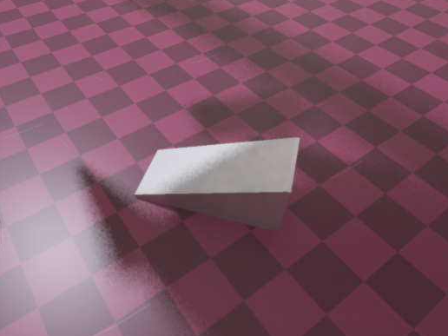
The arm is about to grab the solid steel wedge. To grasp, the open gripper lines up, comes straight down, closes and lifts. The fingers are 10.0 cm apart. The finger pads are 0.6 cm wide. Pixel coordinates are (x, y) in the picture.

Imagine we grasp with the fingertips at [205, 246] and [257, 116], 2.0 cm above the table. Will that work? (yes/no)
yes
